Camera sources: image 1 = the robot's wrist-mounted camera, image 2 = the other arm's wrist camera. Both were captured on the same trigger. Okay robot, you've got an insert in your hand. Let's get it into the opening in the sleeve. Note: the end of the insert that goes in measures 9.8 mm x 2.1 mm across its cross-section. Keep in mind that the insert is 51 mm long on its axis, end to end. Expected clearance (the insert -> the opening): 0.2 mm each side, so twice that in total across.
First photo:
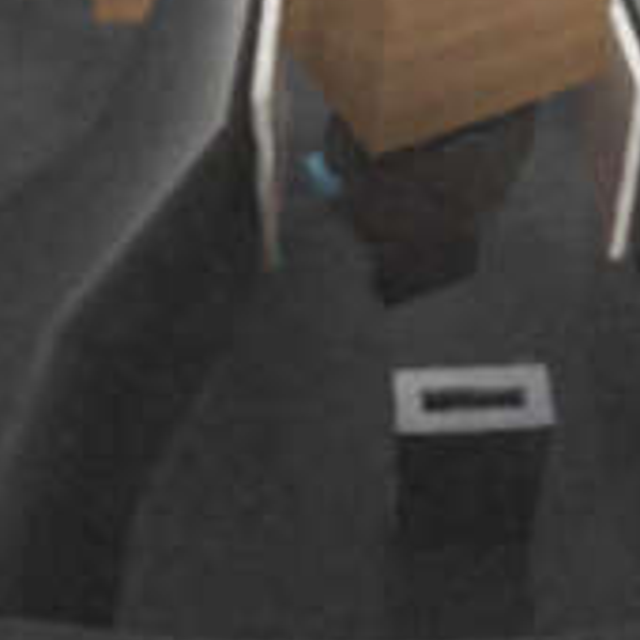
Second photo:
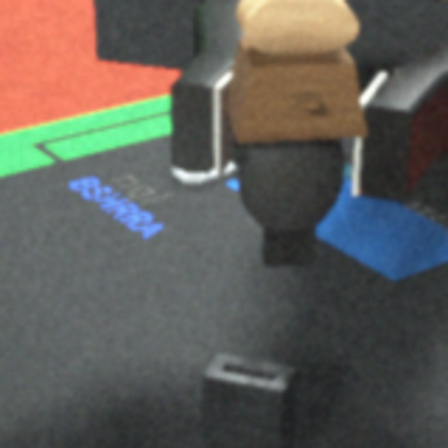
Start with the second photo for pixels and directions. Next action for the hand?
Turn the insert 26° clockwise, as seen from its back end. Move the insert 7 mm left and 2 mm to the near side. Then push it straight in.
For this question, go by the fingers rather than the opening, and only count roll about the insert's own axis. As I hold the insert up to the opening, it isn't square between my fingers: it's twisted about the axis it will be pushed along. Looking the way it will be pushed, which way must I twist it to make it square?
Clockwise
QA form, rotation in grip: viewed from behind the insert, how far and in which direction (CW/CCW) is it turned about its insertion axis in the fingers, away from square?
26° CCW
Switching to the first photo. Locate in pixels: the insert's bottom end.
[425, 286]
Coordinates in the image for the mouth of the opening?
[473, 398]
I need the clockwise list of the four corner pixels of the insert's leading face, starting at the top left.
[375, 296], [463, 263], [474, 276], [386, 310]
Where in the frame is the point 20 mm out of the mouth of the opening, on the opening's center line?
[486, 279]
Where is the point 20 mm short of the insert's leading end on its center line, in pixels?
[433, 127]
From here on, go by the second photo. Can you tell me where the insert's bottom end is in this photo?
[288, 263]
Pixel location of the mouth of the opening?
[249, 371]
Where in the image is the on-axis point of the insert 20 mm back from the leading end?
[291, 165]
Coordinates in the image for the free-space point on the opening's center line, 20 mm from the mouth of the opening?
[251, 283]
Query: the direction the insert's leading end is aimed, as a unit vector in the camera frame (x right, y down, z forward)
[0.00, 0.86, 0.51]
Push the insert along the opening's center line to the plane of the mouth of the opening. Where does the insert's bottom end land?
[285, 367]
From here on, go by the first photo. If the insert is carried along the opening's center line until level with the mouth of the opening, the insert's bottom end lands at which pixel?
[417, 426]
